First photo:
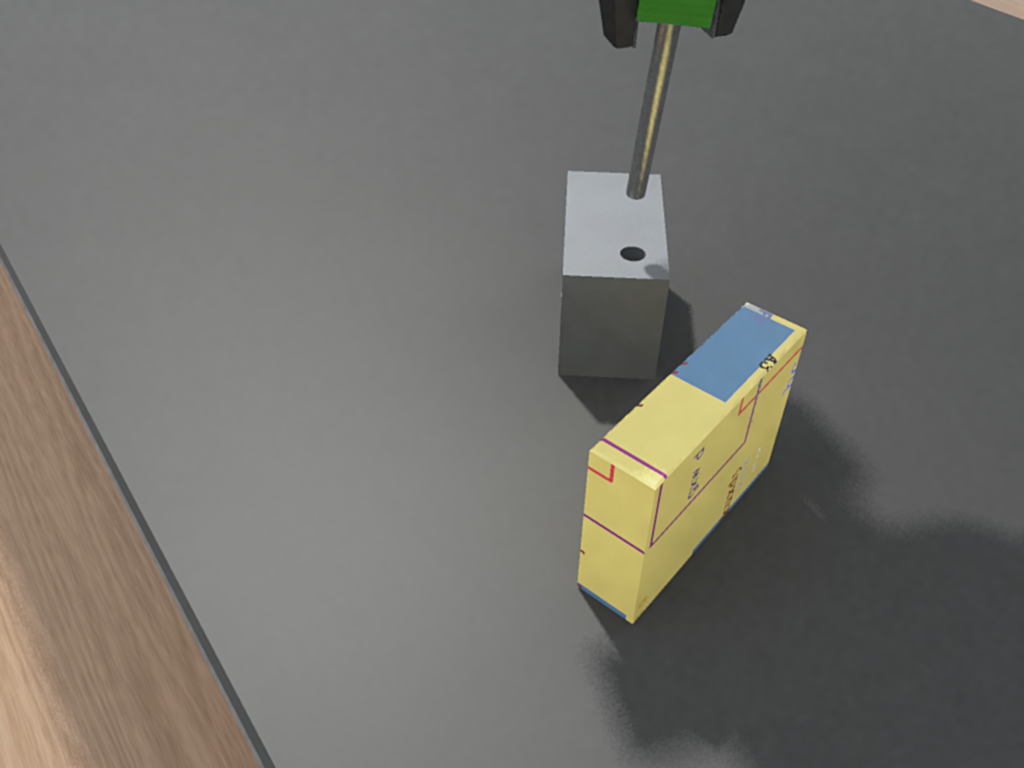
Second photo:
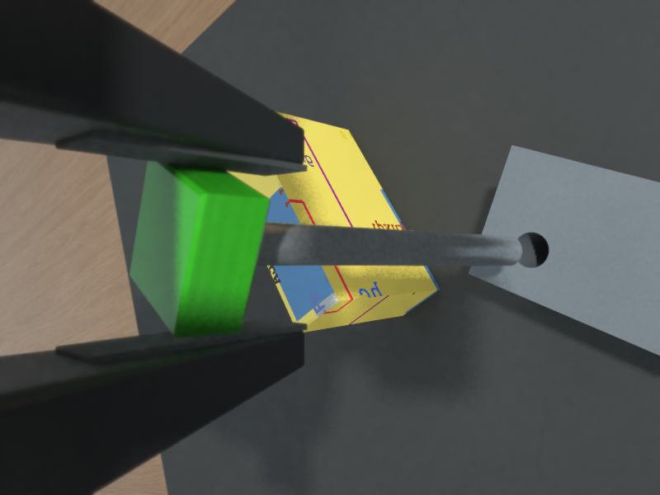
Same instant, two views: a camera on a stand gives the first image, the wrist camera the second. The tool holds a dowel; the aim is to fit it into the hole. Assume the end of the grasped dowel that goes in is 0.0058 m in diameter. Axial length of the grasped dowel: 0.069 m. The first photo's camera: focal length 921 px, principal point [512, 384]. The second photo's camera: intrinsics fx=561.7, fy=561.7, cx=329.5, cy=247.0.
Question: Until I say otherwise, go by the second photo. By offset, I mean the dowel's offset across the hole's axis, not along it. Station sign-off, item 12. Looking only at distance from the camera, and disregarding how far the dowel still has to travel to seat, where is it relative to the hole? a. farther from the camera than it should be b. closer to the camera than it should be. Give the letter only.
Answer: b
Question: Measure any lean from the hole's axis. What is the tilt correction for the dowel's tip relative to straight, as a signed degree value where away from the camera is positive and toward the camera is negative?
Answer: +12°
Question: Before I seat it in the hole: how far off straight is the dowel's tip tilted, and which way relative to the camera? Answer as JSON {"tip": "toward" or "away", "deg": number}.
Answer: {"tip": "toward", "deg": 12}
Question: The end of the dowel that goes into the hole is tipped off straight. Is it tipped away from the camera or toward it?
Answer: toward
